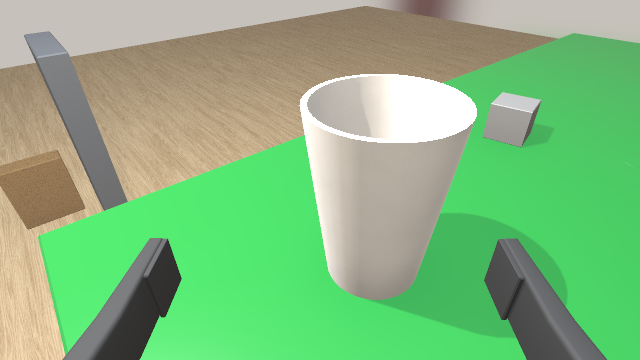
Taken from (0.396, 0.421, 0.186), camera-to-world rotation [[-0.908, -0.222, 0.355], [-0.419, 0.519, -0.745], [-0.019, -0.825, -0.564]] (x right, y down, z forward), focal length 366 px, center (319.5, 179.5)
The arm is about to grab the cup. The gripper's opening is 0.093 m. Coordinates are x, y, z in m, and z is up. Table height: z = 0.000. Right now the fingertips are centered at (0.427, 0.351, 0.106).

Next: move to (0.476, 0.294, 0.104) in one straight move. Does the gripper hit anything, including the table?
Yes

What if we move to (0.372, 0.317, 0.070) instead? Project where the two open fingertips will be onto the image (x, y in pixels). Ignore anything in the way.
(378, 308) and (636, 310)

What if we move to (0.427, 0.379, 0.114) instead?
(78, 316) and (490, 320)
